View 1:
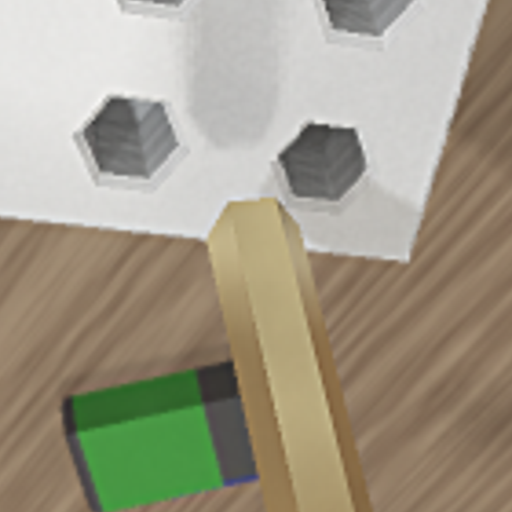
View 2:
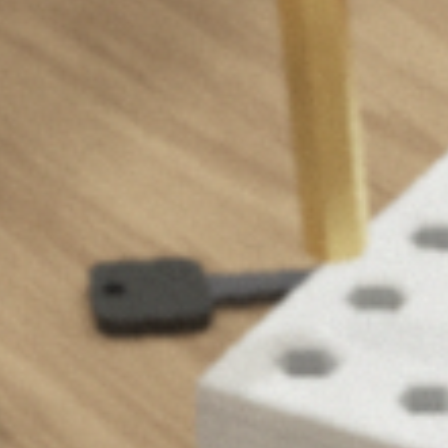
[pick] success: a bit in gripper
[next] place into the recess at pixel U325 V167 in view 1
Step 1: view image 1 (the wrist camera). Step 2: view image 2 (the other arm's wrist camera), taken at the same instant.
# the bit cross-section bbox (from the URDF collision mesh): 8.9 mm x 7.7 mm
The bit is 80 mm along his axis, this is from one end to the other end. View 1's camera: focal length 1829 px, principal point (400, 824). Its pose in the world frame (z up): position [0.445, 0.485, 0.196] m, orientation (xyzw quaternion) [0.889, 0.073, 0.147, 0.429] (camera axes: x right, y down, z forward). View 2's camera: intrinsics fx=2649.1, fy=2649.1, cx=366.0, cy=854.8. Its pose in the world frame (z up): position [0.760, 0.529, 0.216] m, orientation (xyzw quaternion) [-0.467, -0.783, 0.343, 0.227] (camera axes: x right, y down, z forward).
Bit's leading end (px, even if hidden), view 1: (252, 228)
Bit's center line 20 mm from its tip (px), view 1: (289, 384)
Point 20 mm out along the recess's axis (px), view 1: (362, 292)
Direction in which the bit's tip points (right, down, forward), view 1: [-0.20, -0.85, 0.49]
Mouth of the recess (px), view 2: (307, 357)
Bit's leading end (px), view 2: (338, 252)
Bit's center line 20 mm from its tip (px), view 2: (323, 106)
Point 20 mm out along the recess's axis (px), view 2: (311, 217)
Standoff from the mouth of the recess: 10.8 mm
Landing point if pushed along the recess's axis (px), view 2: (335, 326)
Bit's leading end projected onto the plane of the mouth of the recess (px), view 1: (235, 162)
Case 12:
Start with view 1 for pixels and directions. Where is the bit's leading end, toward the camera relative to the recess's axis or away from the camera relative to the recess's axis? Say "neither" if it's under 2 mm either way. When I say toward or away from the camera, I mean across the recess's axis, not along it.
Toward
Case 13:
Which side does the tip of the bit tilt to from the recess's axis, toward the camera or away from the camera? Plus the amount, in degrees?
7° toward
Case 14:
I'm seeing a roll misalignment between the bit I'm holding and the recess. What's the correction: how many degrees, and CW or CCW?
15° CW
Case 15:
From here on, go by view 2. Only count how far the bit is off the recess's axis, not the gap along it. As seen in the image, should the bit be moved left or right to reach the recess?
Left
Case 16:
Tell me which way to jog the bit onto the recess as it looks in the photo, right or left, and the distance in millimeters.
Left, 3.5 millimeters
